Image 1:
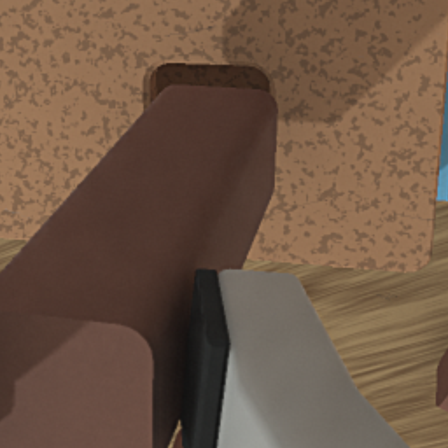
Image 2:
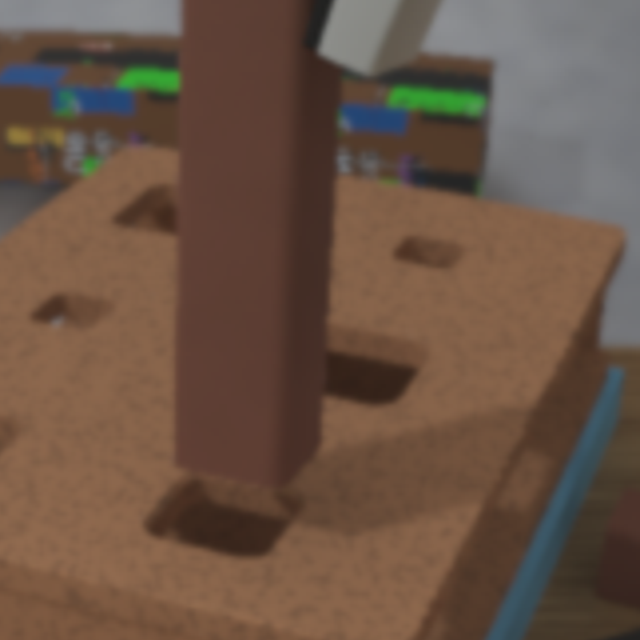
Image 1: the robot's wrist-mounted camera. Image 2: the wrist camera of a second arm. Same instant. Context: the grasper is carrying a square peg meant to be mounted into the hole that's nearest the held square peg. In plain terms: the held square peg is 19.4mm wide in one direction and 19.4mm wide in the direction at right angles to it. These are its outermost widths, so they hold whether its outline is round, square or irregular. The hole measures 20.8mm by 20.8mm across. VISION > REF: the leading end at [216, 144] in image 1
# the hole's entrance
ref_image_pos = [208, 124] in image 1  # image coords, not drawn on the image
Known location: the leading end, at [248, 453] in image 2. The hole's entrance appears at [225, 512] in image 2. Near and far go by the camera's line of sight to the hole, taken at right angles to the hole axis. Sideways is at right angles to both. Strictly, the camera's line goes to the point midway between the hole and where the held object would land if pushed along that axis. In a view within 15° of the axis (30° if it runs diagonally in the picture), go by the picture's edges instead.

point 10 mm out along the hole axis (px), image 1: [196, 145]
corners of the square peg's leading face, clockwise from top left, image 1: [158, 83], [278, 90], [273, 205], [157, 195]
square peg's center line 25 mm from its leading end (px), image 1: [183, 196]
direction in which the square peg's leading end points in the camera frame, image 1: [0.29, -0.34, 0.89]
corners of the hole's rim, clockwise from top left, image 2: [193, 468], [307, 494], [261, 559], [141, 530]
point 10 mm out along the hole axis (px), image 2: [226, 459]
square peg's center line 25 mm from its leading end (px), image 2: [253, 307]
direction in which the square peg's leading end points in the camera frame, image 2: [-0.02, 0.80, 0.59]
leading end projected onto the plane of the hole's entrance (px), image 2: [247, 514]
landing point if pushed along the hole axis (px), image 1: [228, 120]

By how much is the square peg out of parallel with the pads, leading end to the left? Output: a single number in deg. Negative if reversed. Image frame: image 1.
-14.8

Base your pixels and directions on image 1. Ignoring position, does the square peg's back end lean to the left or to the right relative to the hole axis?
left

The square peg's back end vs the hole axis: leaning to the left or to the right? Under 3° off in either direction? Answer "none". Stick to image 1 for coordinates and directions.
none

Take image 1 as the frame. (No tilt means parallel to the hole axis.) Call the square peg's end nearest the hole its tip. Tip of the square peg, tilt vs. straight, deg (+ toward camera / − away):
-3.6°

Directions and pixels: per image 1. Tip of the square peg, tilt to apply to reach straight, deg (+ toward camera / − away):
3.6°

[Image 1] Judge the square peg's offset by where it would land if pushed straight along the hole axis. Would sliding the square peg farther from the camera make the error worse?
No

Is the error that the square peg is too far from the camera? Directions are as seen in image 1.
No

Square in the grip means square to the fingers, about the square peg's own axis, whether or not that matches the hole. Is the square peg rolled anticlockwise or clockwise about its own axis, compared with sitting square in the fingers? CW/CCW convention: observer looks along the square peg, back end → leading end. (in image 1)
anticlockwise
